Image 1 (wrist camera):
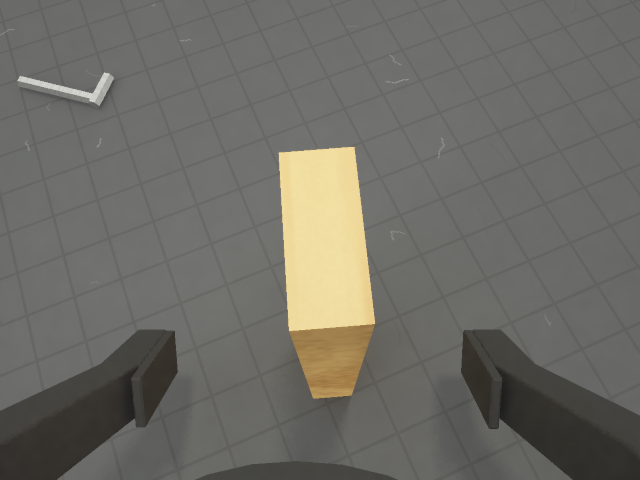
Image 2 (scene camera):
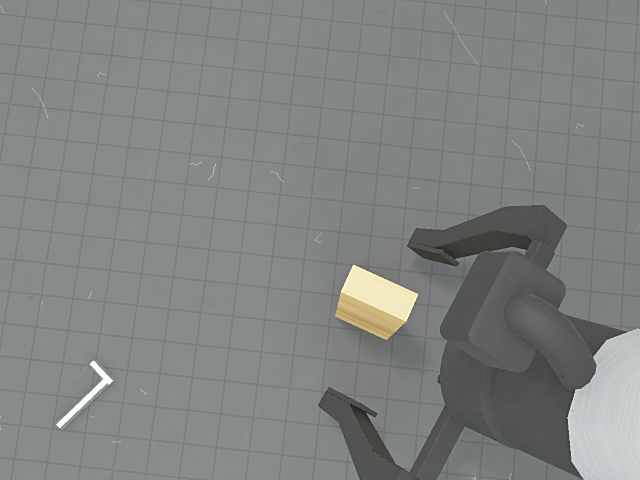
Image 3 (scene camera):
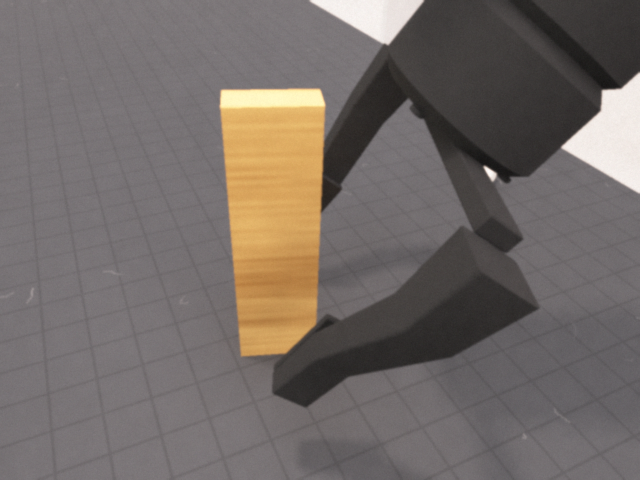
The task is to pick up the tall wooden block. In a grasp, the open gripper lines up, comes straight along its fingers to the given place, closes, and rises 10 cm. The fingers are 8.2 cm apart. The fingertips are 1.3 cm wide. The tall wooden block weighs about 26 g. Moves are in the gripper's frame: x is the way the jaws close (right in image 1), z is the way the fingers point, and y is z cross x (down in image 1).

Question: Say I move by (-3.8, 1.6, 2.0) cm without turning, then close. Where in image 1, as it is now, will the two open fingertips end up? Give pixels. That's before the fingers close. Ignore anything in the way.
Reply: (84, 368) and (330, 369)

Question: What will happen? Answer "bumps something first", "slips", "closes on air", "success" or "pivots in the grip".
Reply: bumps something first

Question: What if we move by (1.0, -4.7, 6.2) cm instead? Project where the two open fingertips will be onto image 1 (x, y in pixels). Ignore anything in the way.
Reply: (240, 166) and (457, 164)

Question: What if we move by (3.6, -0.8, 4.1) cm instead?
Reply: (306, 279) and (536, 279)

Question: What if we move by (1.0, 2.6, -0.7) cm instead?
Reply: (211, 444) and (499, 445)

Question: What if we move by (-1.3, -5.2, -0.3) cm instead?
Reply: (111, 170) and (425, 168)

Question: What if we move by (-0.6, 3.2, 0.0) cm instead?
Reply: (164, 450) and (435, 451)

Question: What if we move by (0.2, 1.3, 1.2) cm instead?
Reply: (196, 372) and (457, 372)

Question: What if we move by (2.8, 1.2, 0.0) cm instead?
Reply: (274, 389) and (556, 390)
